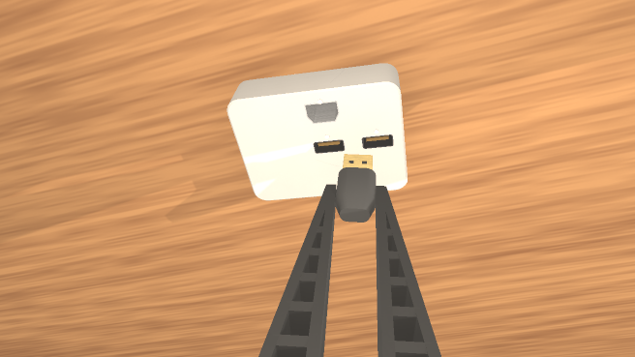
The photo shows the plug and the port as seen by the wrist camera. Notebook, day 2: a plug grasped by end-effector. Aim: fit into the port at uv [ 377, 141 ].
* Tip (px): (358, 158)
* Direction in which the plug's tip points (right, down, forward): [0.09, -0.60, 0.80]
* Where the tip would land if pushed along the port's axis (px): (358, 146)
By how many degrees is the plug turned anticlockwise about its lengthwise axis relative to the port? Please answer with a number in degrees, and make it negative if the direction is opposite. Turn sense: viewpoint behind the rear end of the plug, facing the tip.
-9
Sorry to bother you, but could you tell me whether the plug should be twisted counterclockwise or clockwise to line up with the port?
Counterclockwise
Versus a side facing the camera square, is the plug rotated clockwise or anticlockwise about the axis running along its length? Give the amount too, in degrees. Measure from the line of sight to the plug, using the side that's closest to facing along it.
1 degree anticlockwise
